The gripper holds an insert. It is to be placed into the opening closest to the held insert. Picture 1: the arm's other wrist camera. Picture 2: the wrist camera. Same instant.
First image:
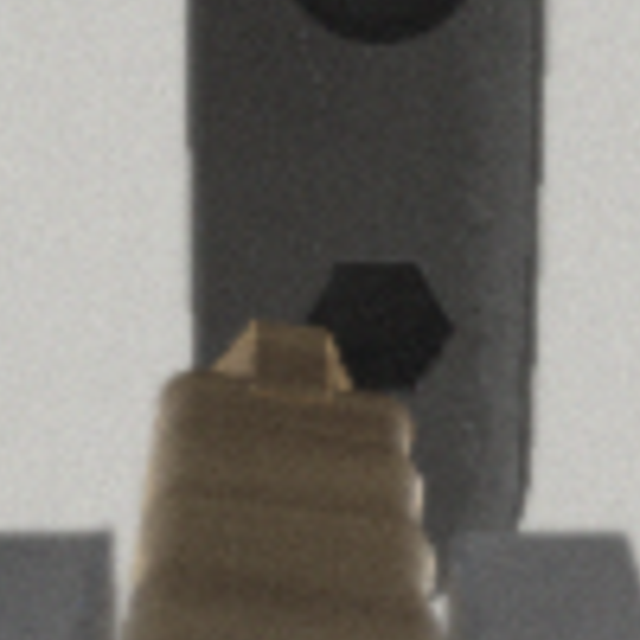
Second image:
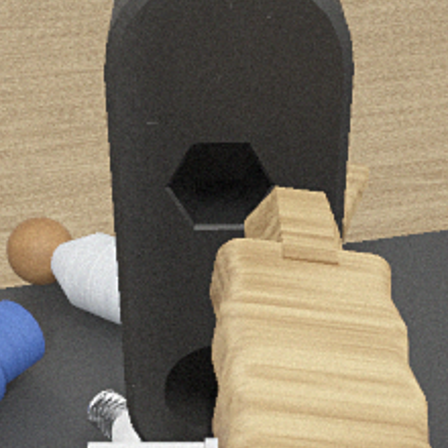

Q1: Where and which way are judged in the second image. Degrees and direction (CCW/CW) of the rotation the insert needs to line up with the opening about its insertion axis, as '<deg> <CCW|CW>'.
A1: 9.3 CCW

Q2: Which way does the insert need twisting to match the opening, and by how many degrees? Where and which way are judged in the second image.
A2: Counterclockwise, 9.3°

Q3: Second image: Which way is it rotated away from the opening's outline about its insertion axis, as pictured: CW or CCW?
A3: CW

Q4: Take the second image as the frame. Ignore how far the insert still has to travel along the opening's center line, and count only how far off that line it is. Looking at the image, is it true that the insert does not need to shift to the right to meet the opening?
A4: Yes

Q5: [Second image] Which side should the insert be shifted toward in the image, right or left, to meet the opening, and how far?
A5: Left, 8.0 mm

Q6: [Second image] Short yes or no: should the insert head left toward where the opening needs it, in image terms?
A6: Yes
